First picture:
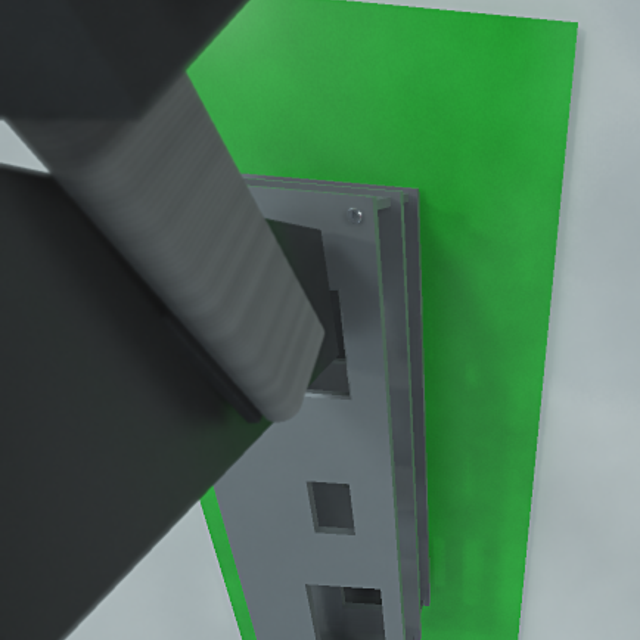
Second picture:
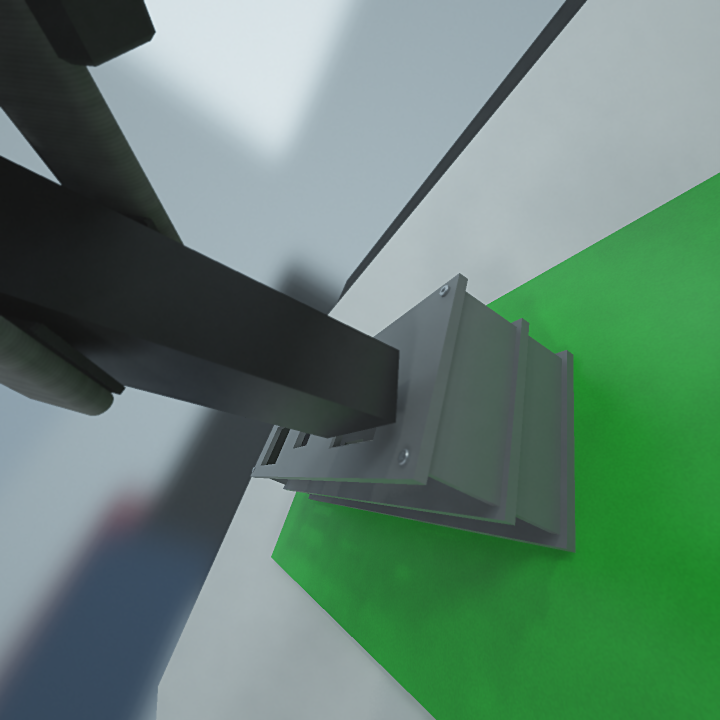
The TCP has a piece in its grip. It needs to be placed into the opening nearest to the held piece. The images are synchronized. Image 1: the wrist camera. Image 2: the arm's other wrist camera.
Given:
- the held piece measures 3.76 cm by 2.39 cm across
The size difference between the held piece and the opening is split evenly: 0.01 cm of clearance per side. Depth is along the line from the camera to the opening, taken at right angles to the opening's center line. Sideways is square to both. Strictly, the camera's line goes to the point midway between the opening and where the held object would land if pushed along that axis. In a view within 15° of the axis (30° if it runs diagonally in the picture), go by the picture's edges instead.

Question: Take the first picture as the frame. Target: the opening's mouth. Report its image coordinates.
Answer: (307, 344)
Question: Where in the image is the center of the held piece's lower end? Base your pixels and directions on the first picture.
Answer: (290, 295)
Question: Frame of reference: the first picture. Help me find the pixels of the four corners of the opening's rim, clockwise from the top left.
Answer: (261, 285), (337, 291), (348, 397), (280, 392)
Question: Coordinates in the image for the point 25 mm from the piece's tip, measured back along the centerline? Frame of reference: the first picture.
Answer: (262, 303)
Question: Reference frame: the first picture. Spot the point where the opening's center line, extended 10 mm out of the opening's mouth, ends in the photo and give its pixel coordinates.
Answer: (293, 355)
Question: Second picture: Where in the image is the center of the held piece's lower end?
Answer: (363, 398)
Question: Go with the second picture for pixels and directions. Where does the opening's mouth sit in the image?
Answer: (358, 414)
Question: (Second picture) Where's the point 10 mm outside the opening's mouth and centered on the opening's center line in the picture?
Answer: (336, 404)
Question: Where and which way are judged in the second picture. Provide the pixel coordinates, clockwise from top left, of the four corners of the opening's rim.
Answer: (348, 397), (390, 377), (372, 438), (330, 446)
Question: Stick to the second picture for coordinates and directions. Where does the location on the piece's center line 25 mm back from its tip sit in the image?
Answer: (300, 376)
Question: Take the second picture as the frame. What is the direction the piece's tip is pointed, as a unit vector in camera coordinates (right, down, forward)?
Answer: [0.79, 0.35, 0.50]
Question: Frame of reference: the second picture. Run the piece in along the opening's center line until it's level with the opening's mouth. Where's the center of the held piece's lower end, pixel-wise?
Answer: (380, 407)
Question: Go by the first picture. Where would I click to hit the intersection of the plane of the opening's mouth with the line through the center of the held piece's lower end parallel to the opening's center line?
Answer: (300, 289)
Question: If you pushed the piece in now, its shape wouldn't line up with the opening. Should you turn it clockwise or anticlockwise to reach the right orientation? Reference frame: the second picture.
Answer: Turn it clockwise.
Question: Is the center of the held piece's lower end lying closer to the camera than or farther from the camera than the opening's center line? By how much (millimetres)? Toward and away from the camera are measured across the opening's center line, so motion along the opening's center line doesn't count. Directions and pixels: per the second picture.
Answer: 17.5 mm closer
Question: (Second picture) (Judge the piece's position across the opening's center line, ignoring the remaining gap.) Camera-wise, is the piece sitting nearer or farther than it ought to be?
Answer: nearer
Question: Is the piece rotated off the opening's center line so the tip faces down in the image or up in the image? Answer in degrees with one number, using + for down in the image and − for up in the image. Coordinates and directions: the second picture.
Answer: -7
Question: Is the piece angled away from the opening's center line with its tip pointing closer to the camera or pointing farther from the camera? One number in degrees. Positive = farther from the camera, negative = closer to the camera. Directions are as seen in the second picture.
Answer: 13
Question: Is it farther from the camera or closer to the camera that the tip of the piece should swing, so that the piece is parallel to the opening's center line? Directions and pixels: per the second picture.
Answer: Closer
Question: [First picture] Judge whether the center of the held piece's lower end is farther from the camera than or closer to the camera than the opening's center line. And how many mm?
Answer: 10.9 mm closer
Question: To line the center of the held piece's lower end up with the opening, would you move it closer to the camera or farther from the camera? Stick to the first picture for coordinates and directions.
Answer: Farther
